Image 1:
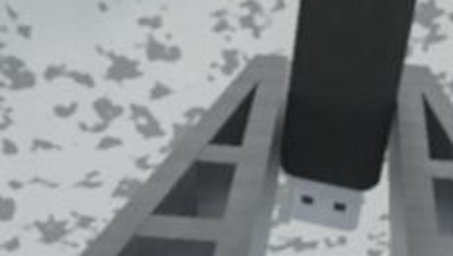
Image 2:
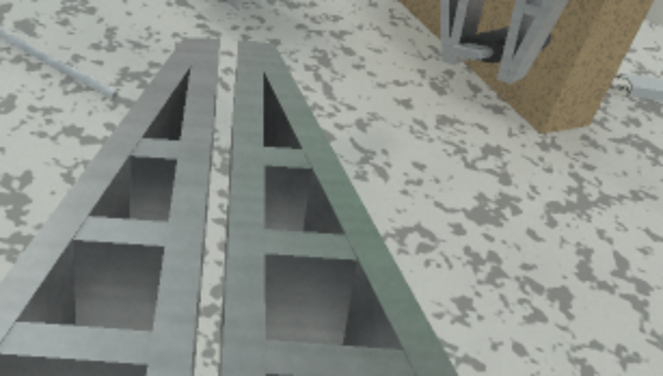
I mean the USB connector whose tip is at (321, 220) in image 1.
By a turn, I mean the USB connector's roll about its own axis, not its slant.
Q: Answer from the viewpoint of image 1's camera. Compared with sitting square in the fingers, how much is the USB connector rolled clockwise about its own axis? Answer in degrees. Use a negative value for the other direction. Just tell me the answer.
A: 7
